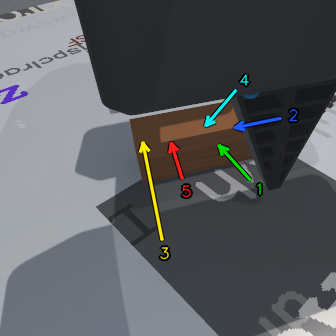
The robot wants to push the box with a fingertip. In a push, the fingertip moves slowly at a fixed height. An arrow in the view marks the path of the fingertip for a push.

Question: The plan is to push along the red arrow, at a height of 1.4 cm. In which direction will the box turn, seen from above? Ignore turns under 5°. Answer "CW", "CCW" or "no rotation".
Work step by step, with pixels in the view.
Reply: The push goes from (182, 178) to (171, 143).
In the view, it goes mostly up.
The center of mass is at (196, 138).
The push's line passes left of the center of mass.
Pushing up, left of the center of mass, turns it clockwise.
Answer: CW
